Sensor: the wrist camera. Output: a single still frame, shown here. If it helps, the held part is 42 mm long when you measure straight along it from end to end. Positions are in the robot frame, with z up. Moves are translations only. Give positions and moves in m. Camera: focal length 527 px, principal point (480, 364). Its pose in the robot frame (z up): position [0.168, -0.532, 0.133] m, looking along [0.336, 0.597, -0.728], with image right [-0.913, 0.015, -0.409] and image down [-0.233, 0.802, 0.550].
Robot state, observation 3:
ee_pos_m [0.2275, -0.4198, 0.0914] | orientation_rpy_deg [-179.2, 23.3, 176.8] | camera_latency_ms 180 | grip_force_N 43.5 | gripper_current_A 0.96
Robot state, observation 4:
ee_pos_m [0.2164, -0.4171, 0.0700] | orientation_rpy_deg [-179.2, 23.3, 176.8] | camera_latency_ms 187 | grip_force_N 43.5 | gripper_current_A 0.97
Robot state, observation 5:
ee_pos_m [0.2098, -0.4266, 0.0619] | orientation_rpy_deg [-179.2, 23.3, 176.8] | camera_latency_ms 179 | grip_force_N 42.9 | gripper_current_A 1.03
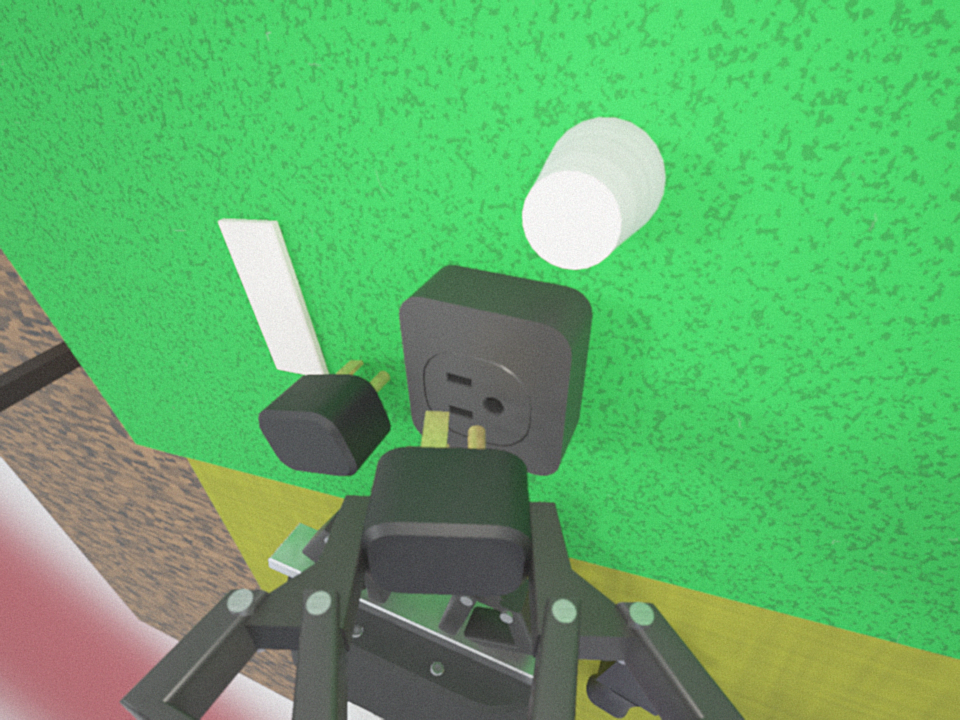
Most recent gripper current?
1.03 A
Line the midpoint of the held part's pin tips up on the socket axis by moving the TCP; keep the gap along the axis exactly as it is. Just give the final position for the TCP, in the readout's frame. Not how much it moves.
[0.2099, -0.4268, 0.0619]
